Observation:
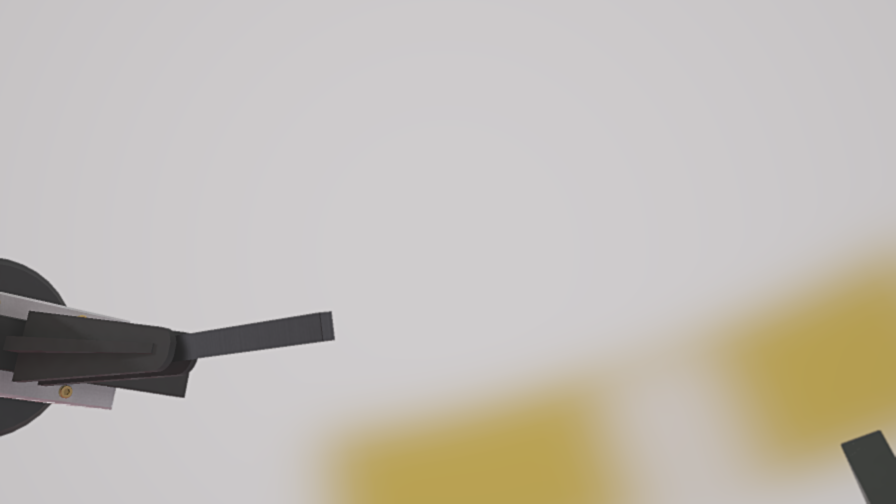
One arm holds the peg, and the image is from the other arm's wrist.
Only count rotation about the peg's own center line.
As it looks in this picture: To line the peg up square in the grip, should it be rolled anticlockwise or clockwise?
clockwise

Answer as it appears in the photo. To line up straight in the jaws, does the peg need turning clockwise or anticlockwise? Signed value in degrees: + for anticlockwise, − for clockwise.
-16

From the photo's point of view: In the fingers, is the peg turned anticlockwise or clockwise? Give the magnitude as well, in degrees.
anticlockwise, 16°

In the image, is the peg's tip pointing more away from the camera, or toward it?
toward

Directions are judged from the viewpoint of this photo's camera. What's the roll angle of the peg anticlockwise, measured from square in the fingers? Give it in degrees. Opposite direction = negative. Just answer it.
16
